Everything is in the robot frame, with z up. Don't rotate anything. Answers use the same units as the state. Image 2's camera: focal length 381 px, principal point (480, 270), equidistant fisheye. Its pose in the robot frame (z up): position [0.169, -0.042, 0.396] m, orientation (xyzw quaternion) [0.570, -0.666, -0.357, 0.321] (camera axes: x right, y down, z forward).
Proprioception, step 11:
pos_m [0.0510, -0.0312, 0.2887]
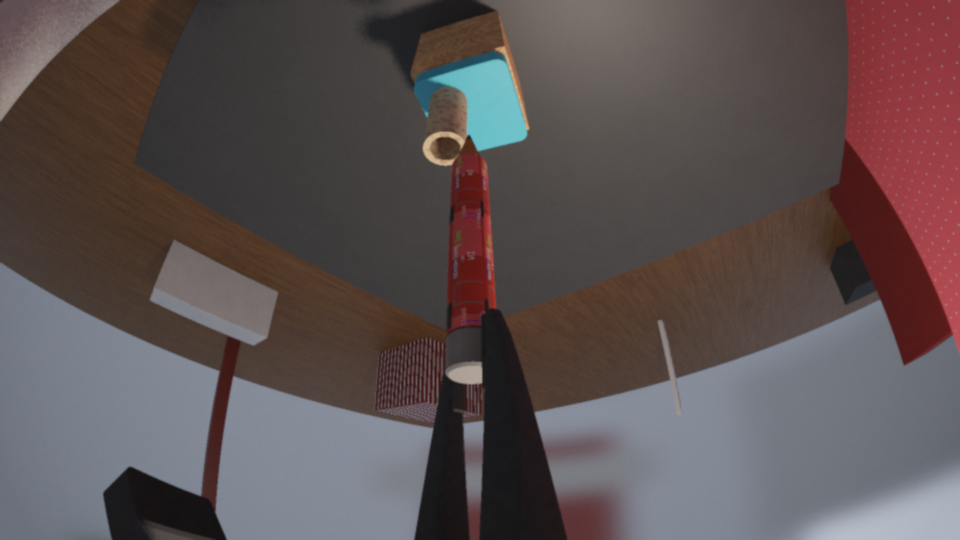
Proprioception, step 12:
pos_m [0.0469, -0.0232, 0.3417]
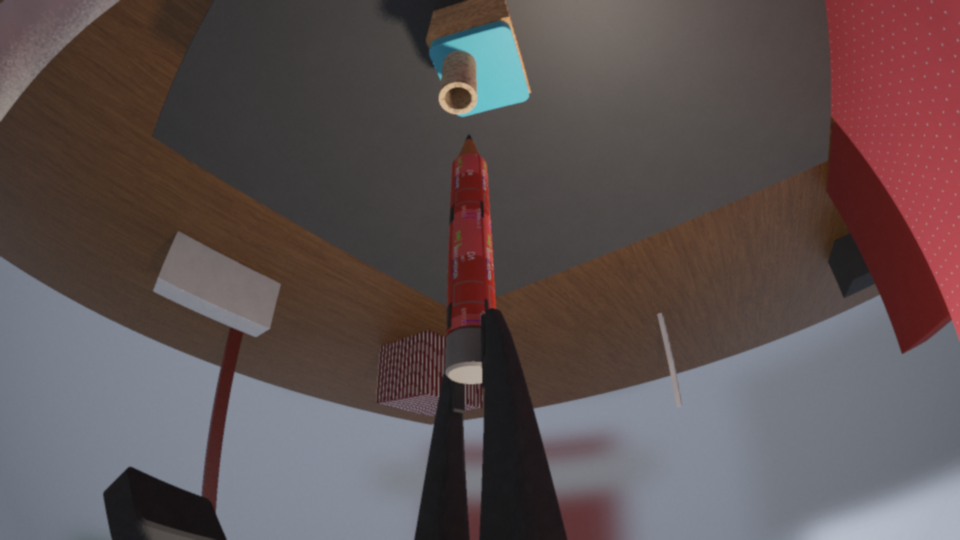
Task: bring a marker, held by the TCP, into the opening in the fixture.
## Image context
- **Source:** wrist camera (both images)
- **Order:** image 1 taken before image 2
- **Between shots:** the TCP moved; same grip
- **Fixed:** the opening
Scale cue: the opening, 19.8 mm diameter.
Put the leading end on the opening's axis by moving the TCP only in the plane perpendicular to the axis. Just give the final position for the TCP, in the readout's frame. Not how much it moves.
[0.0331, -0.0129, 0.3417]
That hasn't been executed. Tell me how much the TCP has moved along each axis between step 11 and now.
[-0.0041, 0.0080, 0.0530]
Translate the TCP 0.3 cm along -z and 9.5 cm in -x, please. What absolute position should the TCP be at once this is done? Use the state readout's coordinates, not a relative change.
[-0.0481, -0.0232, 0.3387]
